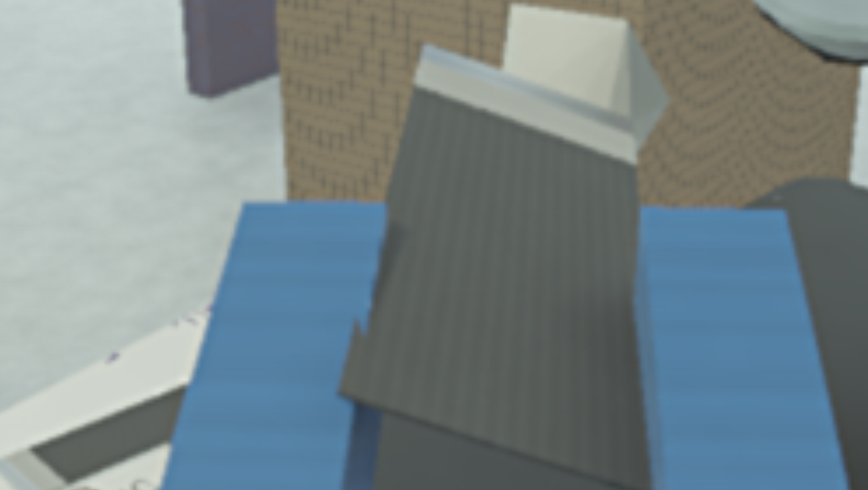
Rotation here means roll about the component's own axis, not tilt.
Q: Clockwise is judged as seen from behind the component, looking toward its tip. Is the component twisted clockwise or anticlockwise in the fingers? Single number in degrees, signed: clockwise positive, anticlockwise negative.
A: 20
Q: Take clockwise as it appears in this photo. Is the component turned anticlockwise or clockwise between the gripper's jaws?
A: clockwise
